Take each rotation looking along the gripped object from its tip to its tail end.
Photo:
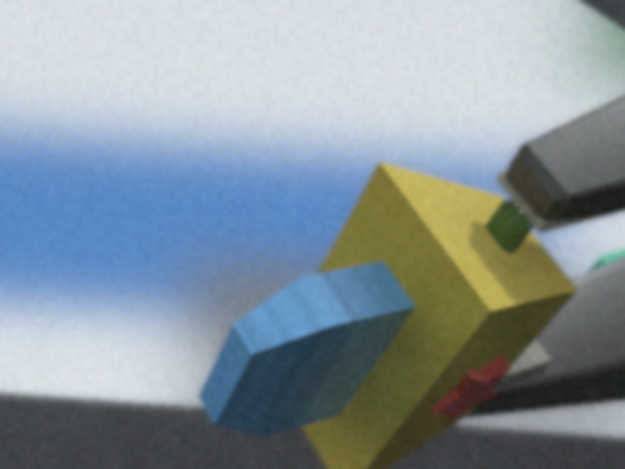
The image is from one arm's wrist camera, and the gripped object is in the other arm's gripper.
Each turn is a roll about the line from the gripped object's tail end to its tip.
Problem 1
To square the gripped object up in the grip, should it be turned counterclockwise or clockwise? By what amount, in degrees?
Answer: 0.0°
